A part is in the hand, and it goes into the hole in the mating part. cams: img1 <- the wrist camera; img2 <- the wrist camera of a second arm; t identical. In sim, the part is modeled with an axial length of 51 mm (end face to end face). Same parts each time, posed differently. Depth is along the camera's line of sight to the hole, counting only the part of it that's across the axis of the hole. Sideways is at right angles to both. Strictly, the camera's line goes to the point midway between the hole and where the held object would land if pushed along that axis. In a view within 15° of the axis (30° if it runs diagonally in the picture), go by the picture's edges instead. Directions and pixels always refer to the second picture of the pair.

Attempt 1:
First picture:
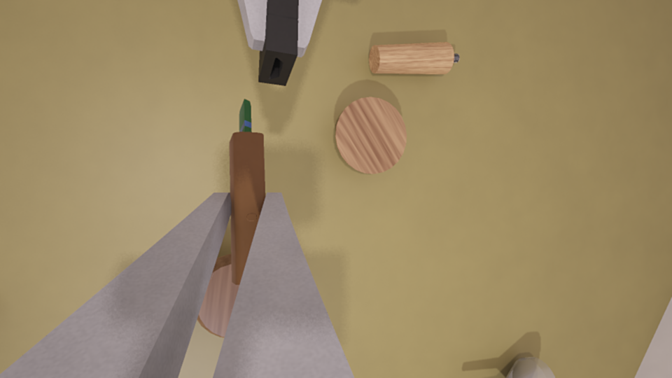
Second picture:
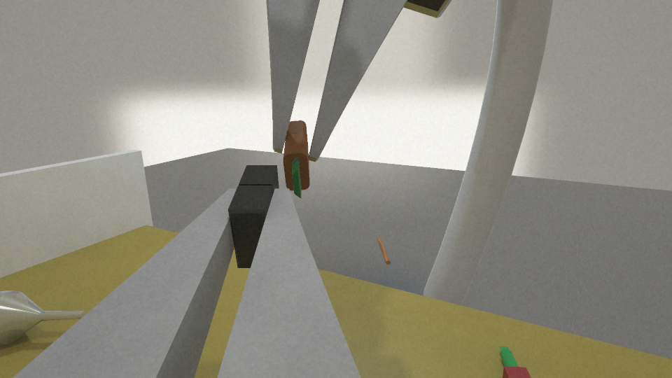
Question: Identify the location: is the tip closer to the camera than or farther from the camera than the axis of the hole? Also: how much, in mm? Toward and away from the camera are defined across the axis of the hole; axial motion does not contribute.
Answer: farther, 1.3 mm

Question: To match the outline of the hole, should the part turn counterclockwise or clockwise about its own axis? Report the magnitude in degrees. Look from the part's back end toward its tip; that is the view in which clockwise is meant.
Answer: counterclockwise, 3 deg

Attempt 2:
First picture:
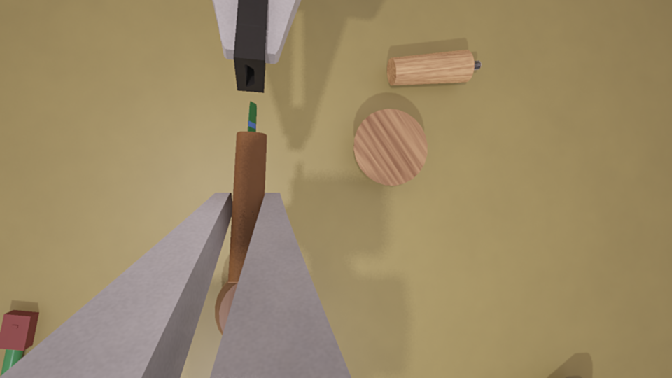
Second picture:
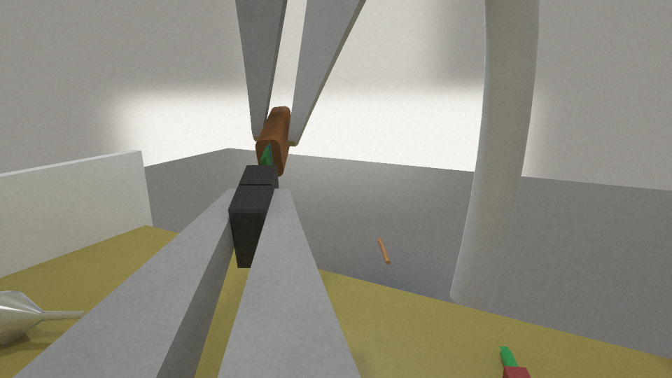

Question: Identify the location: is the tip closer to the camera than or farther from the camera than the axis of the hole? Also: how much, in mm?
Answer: closer, 0.4 mm

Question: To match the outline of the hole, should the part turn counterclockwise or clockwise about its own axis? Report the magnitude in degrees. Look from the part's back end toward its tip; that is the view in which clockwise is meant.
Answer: counterclockwise, 4 deg

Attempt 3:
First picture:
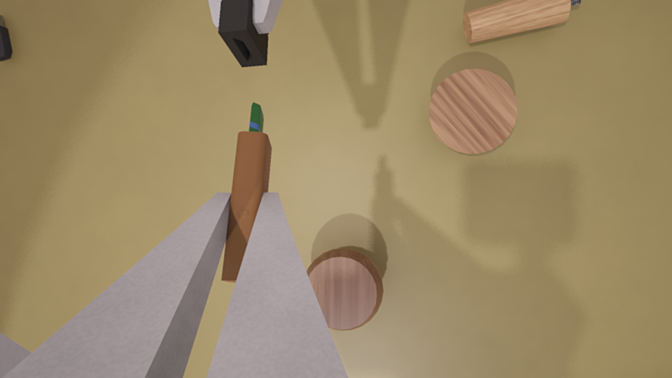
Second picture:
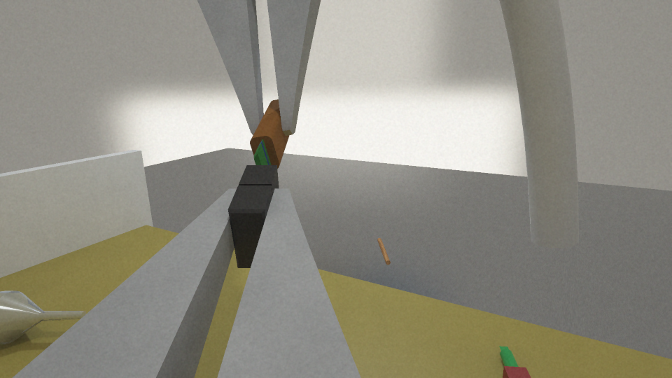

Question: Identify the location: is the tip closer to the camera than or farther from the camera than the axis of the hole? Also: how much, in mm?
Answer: farther, 3.7 mm

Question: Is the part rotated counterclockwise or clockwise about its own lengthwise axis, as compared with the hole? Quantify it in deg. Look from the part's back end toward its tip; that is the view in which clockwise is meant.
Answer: clockwise, 11 deg

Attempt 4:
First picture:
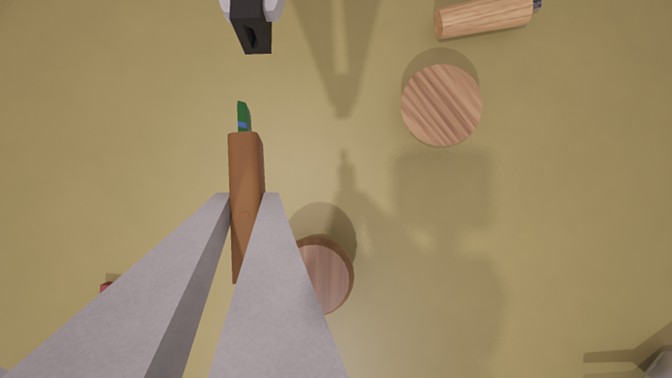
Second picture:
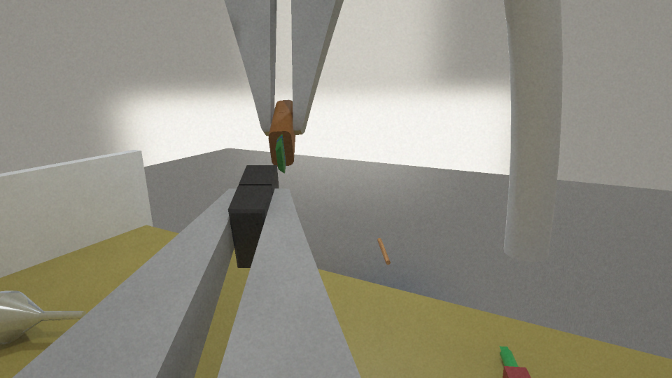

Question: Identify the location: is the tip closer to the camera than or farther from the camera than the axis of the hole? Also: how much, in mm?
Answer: farther, 0.1 mm

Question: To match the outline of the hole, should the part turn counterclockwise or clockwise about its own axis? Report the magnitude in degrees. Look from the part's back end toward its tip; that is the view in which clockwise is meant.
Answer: counterclockwise, 3 deg

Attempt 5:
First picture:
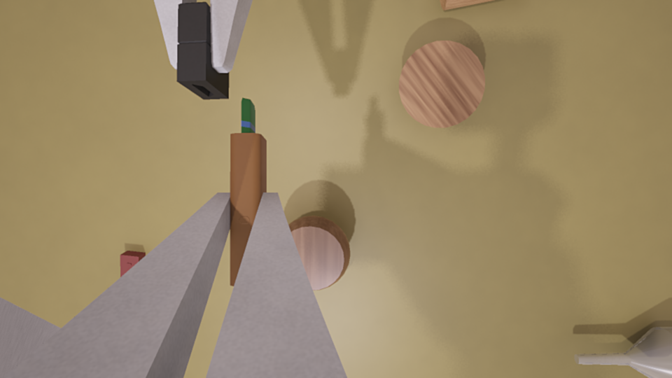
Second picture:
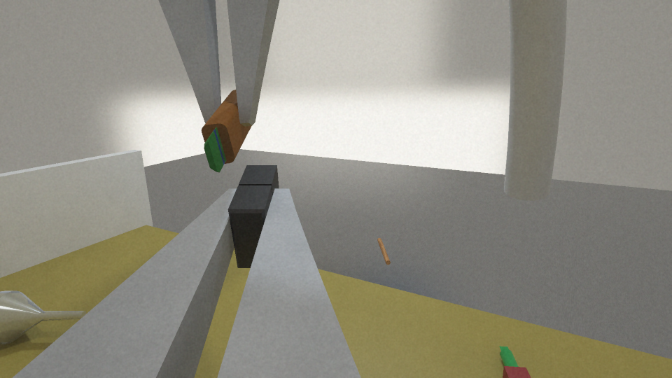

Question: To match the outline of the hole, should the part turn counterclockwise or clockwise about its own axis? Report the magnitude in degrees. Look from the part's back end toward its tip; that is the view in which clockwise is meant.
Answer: counterclockwise, 7 deg
